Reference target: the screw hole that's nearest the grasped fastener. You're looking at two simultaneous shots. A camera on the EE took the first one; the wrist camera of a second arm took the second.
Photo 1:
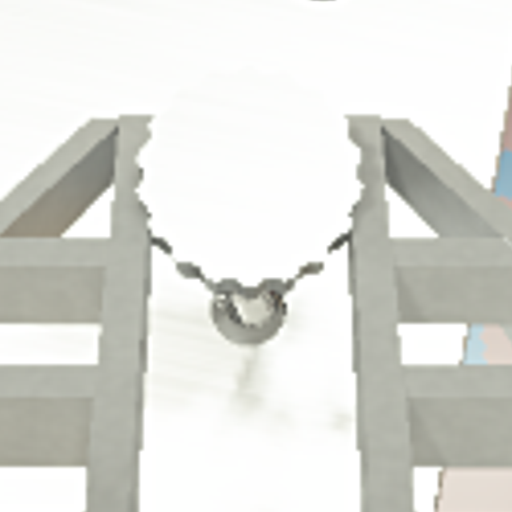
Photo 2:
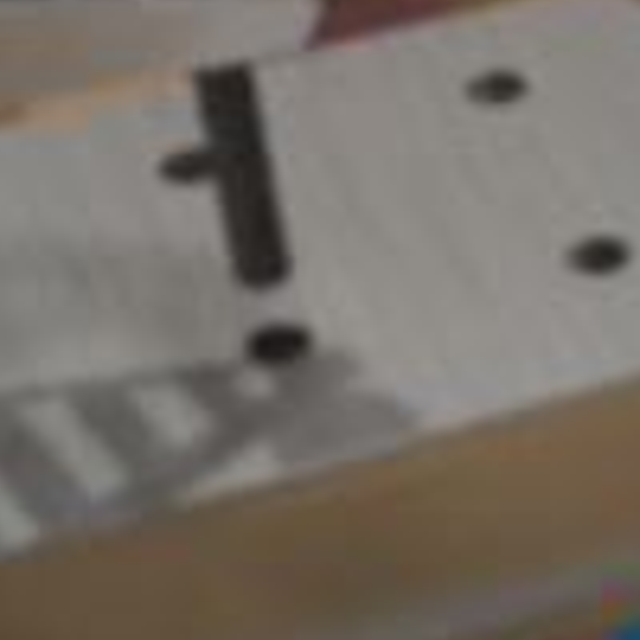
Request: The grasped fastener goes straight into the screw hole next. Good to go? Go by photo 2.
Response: Yes. It's lined up and straight, so guide it straight in.
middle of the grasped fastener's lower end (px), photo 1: x=248, y=293
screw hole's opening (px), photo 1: x=248, y=308
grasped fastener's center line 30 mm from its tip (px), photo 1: x=249, y=199
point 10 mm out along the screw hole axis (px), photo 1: x=248, y=284
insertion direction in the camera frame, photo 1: [0.00, 0.28, 0.96]
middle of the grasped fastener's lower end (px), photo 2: x=264, y=275
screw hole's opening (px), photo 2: x=278, y=343
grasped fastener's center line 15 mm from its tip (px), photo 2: x=232, y=122
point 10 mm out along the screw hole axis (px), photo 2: x=258, y=245
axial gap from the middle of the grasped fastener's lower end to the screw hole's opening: 7.0 mm
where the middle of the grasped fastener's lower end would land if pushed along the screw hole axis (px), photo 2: x=278, y=343
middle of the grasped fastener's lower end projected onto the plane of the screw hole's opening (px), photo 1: x=248, y=309
